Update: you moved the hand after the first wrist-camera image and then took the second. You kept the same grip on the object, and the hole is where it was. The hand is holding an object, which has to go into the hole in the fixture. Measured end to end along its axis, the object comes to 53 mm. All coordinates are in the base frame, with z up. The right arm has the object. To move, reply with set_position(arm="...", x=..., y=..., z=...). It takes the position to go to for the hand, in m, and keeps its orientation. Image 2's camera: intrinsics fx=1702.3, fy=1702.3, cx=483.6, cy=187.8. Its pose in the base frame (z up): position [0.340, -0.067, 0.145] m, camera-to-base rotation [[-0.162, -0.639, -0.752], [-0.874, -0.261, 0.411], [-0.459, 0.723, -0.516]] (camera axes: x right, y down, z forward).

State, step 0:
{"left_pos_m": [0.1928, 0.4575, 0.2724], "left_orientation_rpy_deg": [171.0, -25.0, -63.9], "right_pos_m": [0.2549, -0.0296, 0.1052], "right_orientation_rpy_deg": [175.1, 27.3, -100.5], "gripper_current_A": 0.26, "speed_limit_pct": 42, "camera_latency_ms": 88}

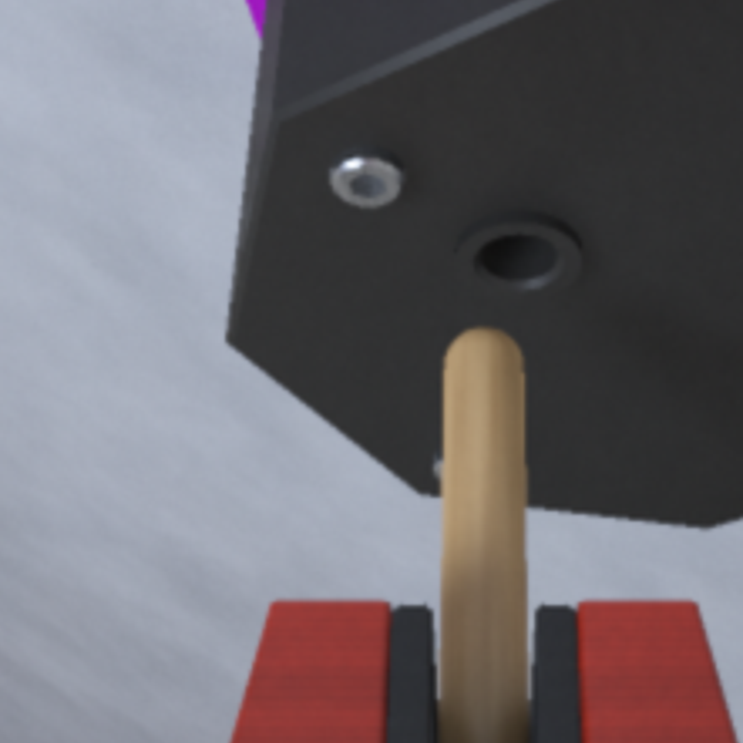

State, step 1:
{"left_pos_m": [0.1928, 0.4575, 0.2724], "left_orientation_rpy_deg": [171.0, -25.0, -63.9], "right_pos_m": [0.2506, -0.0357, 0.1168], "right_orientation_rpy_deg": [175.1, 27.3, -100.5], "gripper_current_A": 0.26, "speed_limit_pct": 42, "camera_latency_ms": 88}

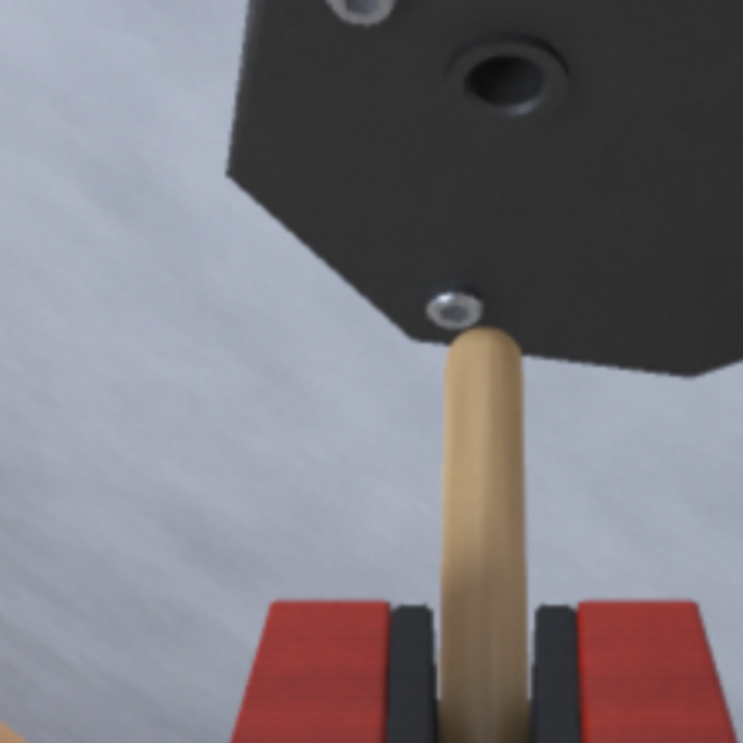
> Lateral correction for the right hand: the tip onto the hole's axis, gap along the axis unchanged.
set_position(arm="right", x=0.2526, y=-0.0375, z=0.1159)

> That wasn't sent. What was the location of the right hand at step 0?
[0.2549, -0.0296, 0.1052]

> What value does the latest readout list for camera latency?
88 ms

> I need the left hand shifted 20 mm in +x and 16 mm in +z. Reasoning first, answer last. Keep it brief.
Now at [0.1928, 0.4575, 0.2724]
Move by [0.0200, 0.0000, 0.0160]
x: 0.1928 + 0.0200 = 0.2128
y: 0.4575 + 0.0000 = 0.4575
z: 0.2724 + 0.0160 = 0.2884
Answer: set_position(arm="left", x=0.2128, y=0.4575, z=0.2884)
